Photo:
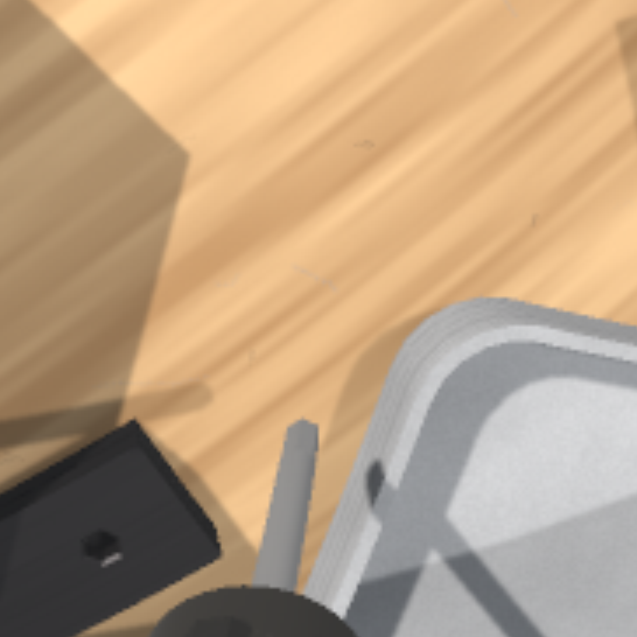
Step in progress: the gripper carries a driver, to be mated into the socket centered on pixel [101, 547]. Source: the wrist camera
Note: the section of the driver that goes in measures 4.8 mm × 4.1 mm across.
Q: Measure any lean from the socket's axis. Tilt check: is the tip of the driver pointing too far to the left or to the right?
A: right
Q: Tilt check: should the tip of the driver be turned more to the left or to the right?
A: left
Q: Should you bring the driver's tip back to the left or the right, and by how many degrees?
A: The left, 15°
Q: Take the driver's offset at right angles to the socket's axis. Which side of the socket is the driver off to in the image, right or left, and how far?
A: Right, 31.6 mm
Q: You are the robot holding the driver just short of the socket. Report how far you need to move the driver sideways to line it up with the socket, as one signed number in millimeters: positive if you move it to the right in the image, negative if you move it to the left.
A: -31.6 mm
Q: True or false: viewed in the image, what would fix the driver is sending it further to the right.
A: False
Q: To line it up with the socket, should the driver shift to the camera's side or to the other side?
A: the other side
